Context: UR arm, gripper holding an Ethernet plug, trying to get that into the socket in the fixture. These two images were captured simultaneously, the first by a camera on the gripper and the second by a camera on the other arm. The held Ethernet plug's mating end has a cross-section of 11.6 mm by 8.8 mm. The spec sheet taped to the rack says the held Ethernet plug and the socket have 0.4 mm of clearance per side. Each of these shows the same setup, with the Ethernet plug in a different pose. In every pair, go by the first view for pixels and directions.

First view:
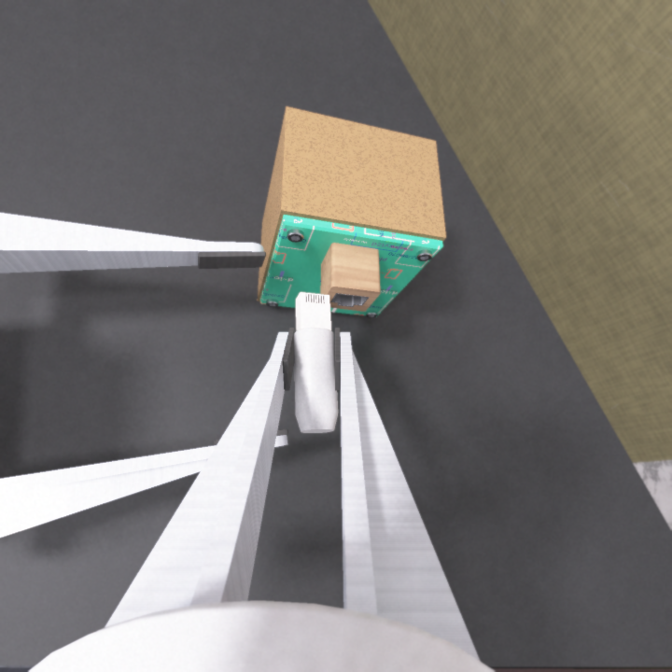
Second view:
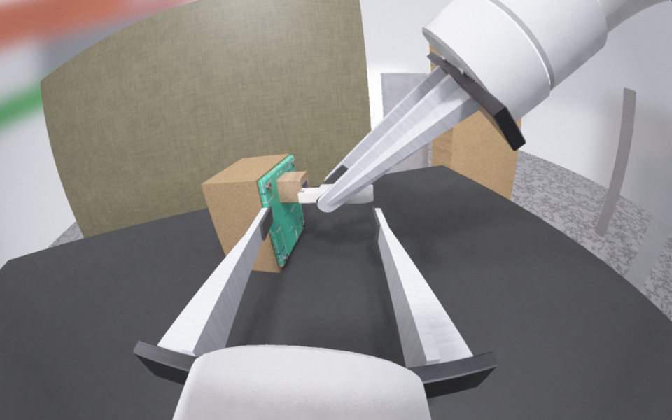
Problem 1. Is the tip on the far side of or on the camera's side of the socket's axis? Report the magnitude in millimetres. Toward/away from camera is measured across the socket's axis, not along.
3.2 mm to the camera's side
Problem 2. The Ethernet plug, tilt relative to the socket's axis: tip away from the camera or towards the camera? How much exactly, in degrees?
0.8° towards
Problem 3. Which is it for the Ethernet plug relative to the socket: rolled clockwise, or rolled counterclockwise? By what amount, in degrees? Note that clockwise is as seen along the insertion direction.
3.8° clockwise
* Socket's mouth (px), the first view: x=349, y=299
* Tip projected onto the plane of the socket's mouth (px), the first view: x=312, y=295
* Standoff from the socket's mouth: 0.5 mm

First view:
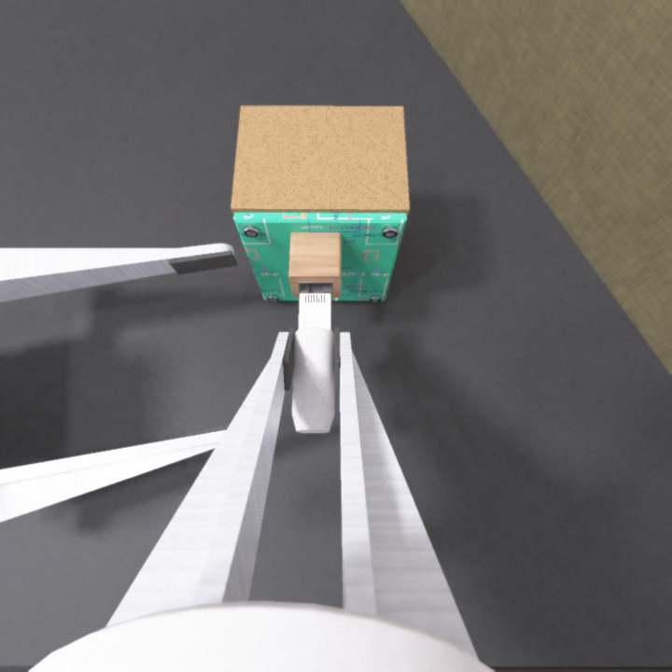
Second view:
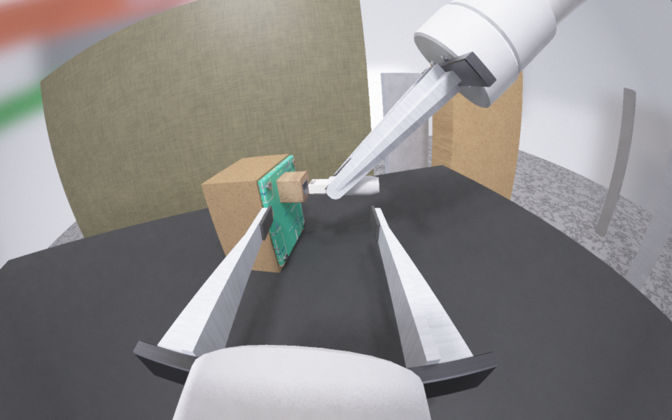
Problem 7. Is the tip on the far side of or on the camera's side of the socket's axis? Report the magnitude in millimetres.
0.0 mm
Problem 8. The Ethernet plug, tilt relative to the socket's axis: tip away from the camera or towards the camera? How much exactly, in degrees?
0.0°
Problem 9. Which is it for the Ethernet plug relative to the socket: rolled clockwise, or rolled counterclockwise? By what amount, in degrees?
0.0°
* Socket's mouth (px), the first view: x=315, y=287
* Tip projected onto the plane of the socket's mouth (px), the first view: x=315, y=287
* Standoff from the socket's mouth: 4.0 mm
